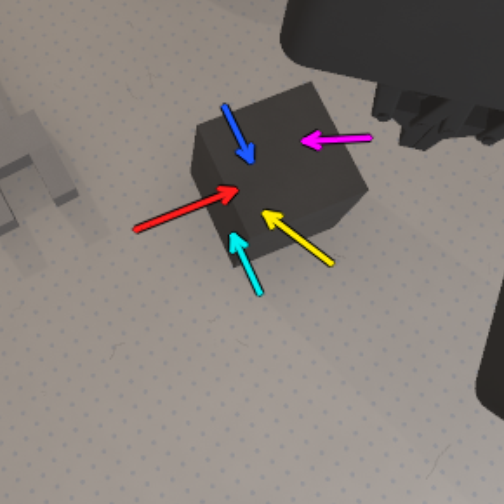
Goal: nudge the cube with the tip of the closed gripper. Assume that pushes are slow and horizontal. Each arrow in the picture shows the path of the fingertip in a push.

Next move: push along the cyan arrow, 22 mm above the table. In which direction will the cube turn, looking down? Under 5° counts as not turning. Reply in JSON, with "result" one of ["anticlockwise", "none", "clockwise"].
{"result": "clockwise"}
